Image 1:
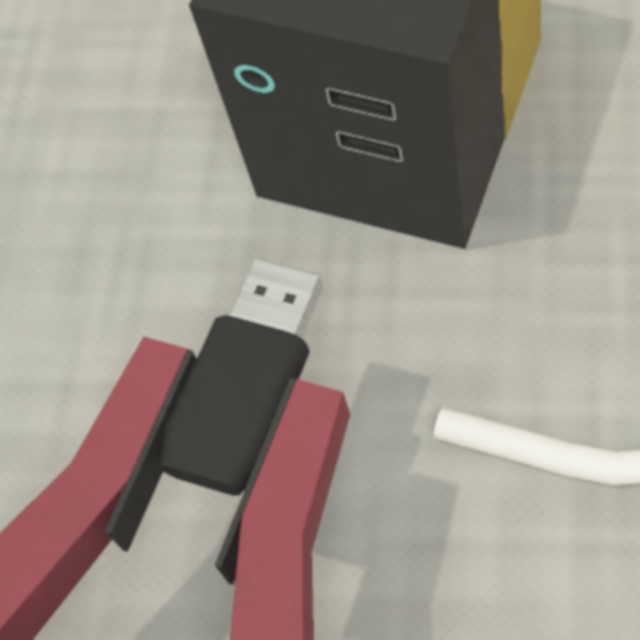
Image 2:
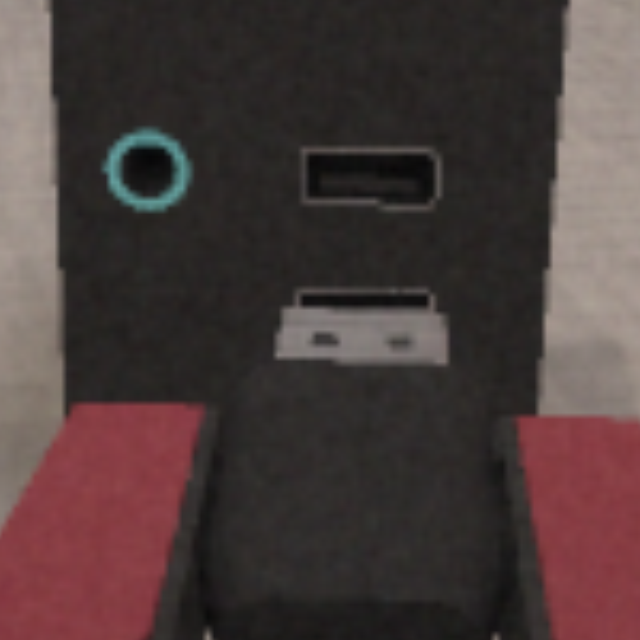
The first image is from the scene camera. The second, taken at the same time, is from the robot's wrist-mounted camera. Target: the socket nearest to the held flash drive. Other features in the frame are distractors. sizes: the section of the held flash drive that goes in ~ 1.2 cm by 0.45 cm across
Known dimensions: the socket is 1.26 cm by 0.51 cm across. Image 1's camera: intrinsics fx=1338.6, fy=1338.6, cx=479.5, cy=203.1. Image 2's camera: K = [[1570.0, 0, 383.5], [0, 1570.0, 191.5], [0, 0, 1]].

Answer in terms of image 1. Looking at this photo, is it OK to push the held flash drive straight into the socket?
Yes. It's lined up and straight, so slide it straight in.
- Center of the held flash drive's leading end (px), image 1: [289, 271]
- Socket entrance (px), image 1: [361, 104]
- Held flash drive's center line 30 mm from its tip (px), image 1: [221, 430]
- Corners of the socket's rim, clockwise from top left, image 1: [327, 88], [391, 103], [394, 119], [330, 104]
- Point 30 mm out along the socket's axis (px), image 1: [302, 241]
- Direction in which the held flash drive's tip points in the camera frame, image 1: [0.30, -0.83, 0.48]
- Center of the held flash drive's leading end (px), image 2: [363, 336]
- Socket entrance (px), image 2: [369, 177]
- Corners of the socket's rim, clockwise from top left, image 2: [304, 150], [435, 154], [433, 204], [303, 200]
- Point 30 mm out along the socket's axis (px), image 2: [365, 301]
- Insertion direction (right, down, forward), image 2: [0.00, -0.33, 0.94]
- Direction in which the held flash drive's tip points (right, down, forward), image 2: [0.00, -0.33, 0.94]
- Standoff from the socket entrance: 36 mm
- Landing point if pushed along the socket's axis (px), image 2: [368, 179]
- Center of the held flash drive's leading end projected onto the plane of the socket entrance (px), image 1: [360, 104]

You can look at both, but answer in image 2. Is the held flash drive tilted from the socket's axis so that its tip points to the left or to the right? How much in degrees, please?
Right, 0.2 deg
